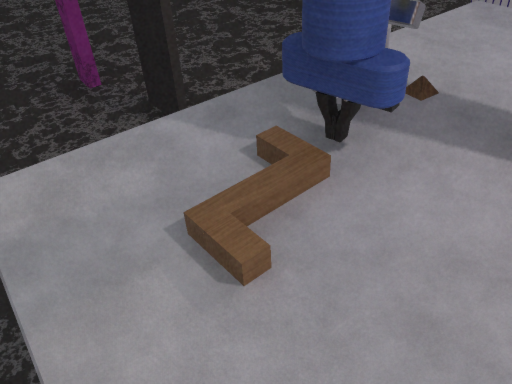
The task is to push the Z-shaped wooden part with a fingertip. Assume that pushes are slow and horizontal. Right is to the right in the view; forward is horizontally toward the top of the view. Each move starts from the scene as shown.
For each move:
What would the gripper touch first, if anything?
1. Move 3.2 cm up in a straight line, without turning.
Nothing
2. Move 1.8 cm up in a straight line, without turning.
Nothing
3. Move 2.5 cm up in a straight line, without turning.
Nothing
